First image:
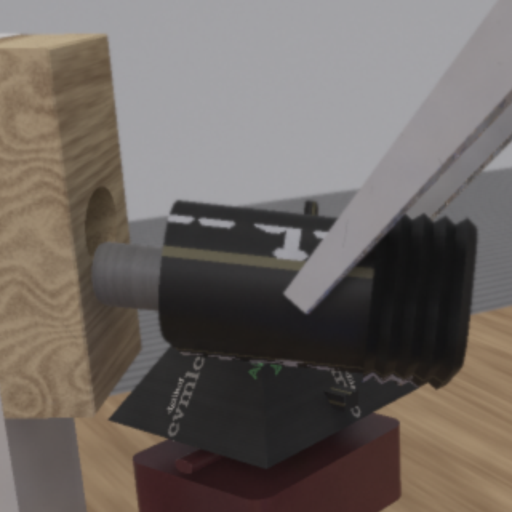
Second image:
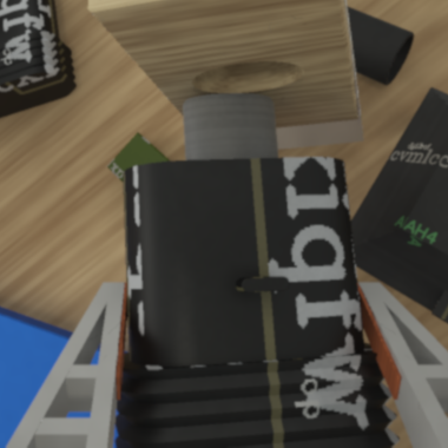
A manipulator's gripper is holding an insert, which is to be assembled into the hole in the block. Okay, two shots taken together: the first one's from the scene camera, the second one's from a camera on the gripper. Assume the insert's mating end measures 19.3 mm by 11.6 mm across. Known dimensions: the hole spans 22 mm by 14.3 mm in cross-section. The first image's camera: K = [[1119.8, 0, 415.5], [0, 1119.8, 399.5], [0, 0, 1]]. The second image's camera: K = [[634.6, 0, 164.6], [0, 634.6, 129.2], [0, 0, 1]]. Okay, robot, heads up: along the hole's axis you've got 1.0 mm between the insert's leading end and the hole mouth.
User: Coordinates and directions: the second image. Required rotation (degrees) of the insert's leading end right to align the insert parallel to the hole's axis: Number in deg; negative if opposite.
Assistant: 2

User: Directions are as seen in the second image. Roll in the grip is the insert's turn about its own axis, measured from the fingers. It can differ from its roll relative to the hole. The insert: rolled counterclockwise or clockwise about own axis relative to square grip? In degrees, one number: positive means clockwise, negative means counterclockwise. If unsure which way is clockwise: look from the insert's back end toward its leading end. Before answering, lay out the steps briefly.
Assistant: Across its leading end, its midline runs from (185, 101) to (269, 100)
Square in the fingers, that would run from (184, 102) to (271, 98)
So it's rolled about 7° clockwise
Answer: 7

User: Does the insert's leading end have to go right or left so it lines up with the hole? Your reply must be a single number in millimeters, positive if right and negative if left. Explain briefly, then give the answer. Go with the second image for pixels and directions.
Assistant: Leading end at (228, 100), hole at (246, 78)
Gap along the axis ≈ 1.0 mm
Pushed straight in, it lands at (227, 96)
Its miss has a component of 19.7 px left
Scale that way ≈ 4.99 px/mm
Offset = 19.7 / 4.99 = 3.9 mm
Answer: 3.9

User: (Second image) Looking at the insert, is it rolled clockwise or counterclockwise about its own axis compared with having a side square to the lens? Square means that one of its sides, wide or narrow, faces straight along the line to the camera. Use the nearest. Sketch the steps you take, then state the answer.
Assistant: Across its leading end, its midline runs from (185, 101) to (269, 100)
Square to the camera, that would run from (185, 103) to (271, 97)
So it's rolled about 14° clockwise
Answer: clockwise

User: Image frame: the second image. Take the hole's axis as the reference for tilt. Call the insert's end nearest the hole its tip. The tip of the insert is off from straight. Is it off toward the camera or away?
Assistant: toward

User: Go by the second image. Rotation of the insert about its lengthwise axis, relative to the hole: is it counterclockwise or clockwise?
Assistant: clockwise

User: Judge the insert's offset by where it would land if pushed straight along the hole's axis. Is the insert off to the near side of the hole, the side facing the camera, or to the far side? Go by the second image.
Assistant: far

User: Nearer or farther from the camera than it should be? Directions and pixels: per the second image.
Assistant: farther
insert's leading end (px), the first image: (103, 273)
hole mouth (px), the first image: (101, 225)
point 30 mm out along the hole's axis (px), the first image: (260, 223)
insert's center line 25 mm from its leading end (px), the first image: (238, 288)
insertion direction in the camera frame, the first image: [-1.00, 0.01, 0.01]
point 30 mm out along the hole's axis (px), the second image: (254, 231)
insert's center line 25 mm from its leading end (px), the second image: (236, 221)
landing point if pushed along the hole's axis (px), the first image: (98, 273)

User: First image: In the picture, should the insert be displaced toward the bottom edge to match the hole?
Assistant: No

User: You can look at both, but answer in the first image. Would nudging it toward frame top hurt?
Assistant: No
